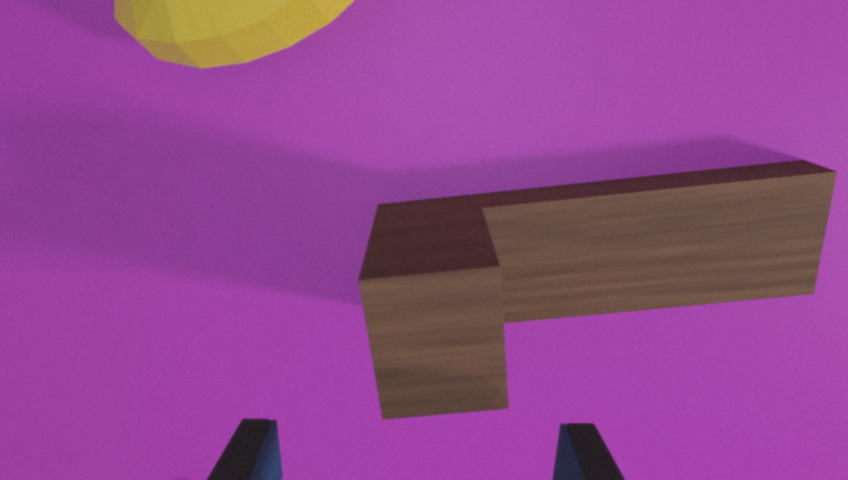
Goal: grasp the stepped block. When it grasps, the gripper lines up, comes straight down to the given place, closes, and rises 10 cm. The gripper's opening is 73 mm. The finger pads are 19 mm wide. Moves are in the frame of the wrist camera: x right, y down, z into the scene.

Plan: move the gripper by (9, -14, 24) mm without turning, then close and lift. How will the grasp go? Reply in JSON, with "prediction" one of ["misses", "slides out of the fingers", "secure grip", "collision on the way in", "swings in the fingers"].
{"prediction": "secure grip"}
